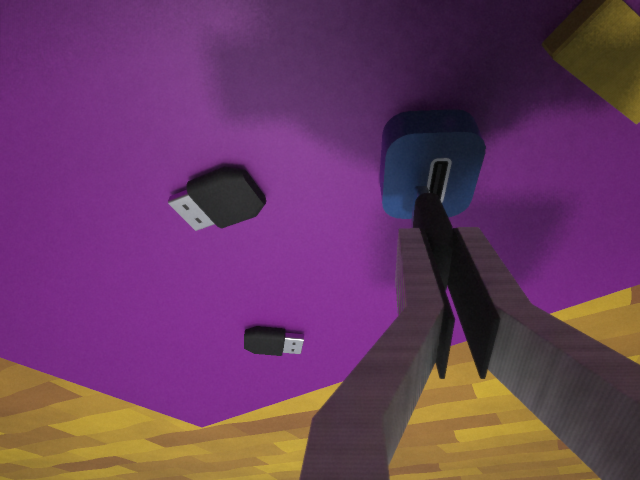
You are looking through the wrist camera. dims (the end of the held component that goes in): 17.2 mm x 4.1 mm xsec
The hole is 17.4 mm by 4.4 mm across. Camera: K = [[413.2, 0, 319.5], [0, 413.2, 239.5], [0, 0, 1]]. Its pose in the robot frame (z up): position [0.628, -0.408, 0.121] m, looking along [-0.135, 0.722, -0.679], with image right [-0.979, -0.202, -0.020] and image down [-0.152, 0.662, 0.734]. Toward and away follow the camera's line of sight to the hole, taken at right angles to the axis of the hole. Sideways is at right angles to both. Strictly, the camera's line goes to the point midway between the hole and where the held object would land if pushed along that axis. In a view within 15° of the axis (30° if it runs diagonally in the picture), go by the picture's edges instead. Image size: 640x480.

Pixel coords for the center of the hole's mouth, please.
[437, 182]
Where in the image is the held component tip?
[418, 209]
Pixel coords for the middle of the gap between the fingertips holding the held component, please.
[435, 255]
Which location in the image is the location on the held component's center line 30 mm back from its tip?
[437, 265]
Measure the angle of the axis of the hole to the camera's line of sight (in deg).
41°
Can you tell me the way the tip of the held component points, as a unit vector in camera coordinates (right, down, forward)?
[0.04, -0.54, 0.84]
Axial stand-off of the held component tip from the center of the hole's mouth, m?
0.008 m
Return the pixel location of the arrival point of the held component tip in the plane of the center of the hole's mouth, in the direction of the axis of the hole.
[415, 194]
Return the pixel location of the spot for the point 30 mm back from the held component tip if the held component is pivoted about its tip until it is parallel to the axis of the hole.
[434, 285]
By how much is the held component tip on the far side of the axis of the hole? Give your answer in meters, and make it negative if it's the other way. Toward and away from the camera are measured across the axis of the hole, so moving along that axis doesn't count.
0.003
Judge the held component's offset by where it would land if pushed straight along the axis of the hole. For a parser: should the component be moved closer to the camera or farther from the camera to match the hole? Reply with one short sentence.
It should be moved closer to the camera.
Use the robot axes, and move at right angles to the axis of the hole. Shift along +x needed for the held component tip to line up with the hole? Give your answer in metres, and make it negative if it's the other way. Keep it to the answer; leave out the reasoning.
-0.005
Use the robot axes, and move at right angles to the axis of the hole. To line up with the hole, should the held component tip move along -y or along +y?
-y
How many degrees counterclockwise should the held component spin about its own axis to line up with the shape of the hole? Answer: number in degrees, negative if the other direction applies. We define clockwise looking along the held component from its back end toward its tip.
0
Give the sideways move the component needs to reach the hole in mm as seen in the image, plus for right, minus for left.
+8 mm
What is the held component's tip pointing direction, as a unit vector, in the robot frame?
[-0.07, 0.24, -0.97]
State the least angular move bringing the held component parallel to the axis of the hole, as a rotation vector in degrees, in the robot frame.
[-14, -4, 0]
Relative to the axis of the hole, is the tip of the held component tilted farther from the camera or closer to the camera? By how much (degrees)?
farther, 14°
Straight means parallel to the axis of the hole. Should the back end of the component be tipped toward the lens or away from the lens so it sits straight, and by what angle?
Away from the lens, 14°
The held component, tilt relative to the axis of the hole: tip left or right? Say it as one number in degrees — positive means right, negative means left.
-4
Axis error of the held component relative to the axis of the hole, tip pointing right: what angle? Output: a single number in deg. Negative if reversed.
-4
